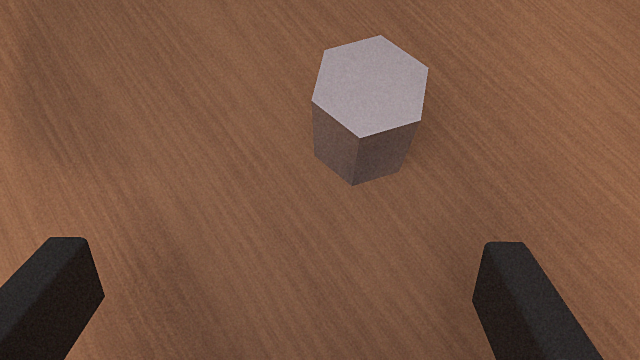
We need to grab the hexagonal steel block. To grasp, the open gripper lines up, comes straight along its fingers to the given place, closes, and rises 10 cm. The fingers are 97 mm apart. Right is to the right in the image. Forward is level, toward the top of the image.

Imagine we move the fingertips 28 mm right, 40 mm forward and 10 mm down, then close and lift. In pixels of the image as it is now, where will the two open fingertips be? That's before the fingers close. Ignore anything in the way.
[228, 144] and [540, 146]

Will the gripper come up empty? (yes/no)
yes
